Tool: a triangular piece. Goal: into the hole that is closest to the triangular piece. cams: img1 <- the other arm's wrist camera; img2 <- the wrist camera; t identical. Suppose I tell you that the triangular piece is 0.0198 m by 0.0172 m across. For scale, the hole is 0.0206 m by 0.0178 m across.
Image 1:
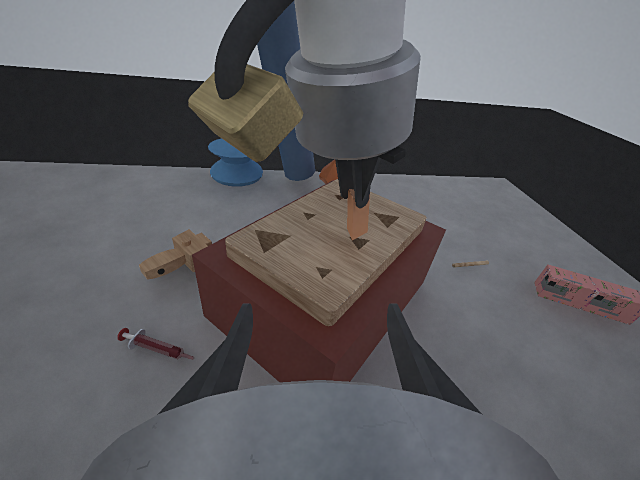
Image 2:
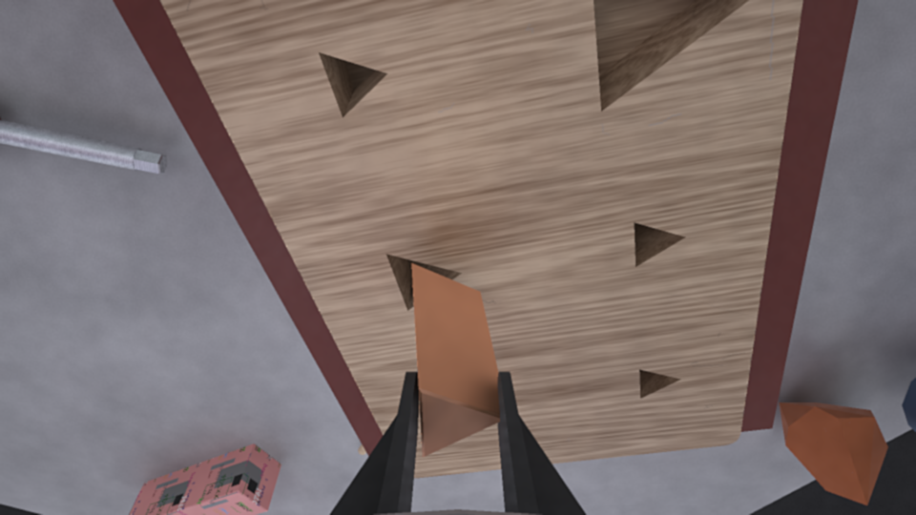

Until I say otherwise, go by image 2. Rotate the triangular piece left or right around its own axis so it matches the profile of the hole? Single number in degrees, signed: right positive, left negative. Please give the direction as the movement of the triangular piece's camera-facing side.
-13
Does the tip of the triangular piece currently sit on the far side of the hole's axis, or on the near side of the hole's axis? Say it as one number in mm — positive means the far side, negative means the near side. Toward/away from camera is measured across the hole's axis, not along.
-2
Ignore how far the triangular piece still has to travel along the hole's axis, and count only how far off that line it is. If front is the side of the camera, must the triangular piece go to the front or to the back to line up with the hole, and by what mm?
To the back, 2 mm.
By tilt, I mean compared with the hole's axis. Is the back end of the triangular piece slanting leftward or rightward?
It slants rightward.
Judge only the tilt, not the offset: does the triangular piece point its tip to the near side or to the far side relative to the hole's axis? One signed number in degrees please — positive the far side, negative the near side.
6
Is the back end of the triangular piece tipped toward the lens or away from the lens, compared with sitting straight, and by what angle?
Toward the lens, 6°
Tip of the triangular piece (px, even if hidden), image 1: (355, 234)
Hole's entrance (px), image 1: (359, 242)
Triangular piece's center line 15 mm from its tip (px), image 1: (356, 220)
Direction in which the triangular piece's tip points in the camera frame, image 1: [0.04, 0.81, 0.58]
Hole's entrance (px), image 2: (418, 280)
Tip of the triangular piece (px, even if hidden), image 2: (435, 293)
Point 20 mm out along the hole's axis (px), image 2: (412, 334)
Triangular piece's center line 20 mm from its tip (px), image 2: (441, 346)
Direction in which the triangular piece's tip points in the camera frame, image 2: [-0.10, -0.54, 0.83]
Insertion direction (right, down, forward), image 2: [0.02, -0.62, 0.79]
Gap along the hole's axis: 7 mm
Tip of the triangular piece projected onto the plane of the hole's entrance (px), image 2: (437, 275)
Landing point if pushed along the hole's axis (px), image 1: (354, 239)
